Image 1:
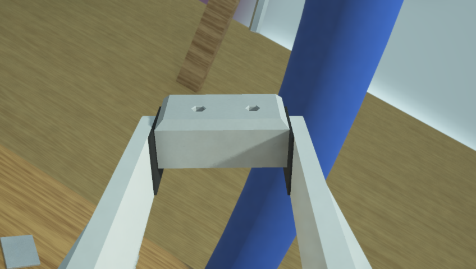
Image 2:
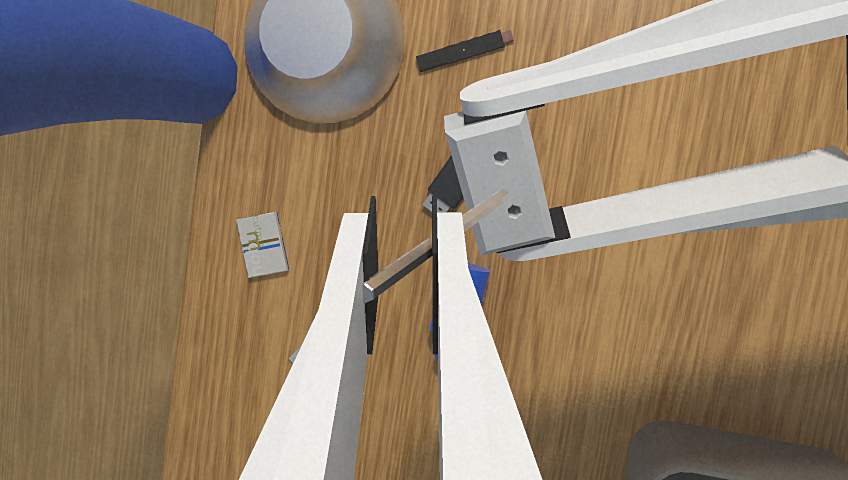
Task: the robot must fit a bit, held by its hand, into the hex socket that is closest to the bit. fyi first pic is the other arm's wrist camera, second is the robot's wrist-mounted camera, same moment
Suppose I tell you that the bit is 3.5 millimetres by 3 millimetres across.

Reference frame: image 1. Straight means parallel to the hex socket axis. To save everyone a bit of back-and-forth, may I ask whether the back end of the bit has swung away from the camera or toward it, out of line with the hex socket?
Away

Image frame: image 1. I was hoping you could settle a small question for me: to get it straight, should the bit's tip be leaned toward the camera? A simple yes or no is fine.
No

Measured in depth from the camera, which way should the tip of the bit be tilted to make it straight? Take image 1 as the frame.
Away from the camera

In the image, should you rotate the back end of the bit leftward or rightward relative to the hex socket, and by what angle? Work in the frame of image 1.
Leftward, 15°

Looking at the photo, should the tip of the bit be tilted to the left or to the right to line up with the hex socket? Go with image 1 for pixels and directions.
To the right.

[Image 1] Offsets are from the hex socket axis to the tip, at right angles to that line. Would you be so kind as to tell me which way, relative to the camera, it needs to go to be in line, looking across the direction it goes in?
Toward the camera

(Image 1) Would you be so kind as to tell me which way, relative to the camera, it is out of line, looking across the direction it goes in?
Away from the camera

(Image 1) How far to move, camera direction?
1.4 mm toward the camera.
